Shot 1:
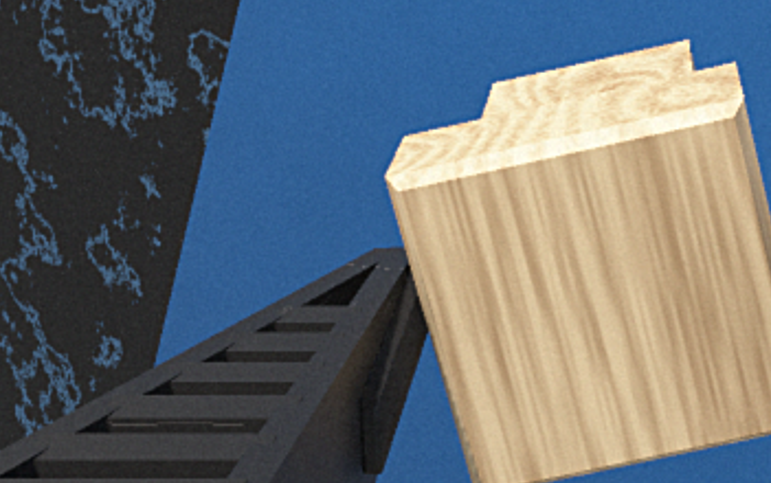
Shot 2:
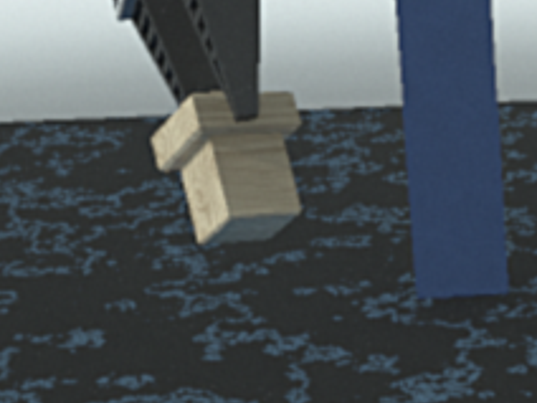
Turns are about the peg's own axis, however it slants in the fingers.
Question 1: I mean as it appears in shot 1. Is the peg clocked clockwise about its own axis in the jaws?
No
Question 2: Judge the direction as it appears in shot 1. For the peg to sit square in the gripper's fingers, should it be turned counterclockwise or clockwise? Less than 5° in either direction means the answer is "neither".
Clockwise
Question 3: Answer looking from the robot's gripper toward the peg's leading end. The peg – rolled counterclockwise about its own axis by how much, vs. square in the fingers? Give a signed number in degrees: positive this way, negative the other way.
13
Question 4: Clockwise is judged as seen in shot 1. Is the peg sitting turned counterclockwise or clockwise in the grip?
Counterclockwise
